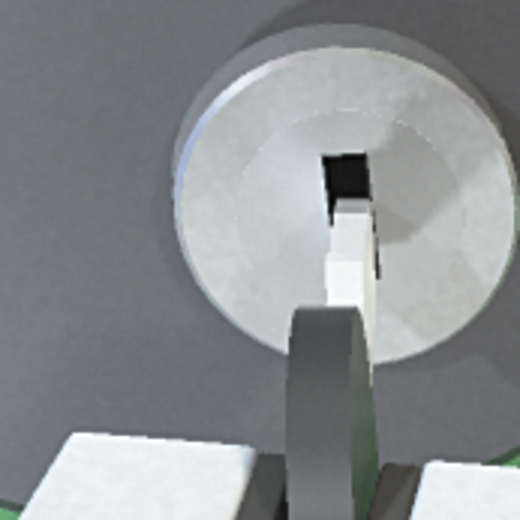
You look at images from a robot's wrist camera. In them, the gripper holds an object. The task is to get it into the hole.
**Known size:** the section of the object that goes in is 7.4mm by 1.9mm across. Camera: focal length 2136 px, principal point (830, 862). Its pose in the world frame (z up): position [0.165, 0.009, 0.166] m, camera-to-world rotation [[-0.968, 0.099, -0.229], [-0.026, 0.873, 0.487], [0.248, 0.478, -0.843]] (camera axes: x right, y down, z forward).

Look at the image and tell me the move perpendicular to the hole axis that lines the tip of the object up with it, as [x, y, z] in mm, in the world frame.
[0.2, 0.2, -0.1]

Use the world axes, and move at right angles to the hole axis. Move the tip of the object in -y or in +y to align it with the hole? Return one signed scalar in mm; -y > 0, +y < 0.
0

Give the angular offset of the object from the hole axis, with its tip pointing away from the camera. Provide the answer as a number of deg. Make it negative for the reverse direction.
-4

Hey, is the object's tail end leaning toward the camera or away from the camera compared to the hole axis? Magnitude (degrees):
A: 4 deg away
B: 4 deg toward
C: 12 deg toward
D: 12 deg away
A

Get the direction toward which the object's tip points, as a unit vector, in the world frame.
[-0.11, -0.31, -0.94]

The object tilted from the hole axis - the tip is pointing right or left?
right

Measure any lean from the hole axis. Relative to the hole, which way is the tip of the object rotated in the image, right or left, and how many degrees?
Right, 7 degrees

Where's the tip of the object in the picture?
(355, 217)

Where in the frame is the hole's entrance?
(351, 218)

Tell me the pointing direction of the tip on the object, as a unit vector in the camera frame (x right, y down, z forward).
[-0.12, -0.73, 0.67]

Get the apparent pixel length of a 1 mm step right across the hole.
16.9

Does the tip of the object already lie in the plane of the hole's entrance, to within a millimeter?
yes

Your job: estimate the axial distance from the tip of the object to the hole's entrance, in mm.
0 mm

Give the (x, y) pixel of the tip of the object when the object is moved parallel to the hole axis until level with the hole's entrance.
(354, 214)
